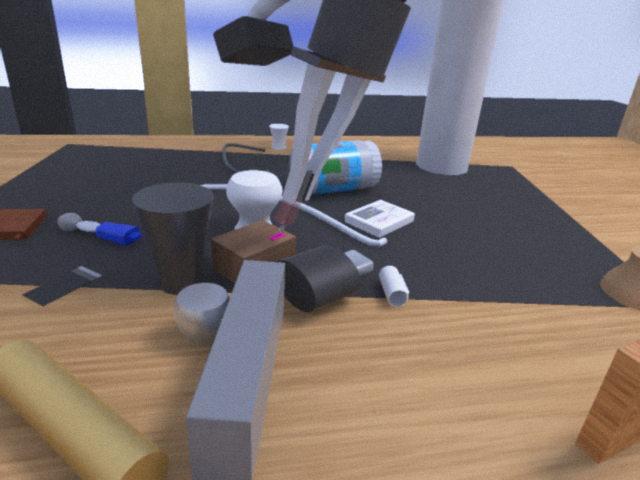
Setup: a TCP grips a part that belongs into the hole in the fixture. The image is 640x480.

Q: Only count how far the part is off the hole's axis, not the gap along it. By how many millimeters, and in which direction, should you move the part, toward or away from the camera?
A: 13 mm away from the camera
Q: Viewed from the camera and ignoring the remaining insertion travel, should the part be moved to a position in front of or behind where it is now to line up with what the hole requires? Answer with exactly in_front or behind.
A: behind
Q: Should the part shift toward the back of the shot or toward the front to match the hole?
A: Toward the back
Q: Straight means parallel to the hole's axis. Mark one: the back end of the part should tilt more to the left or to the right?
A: left
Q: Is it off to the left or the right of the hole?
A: right
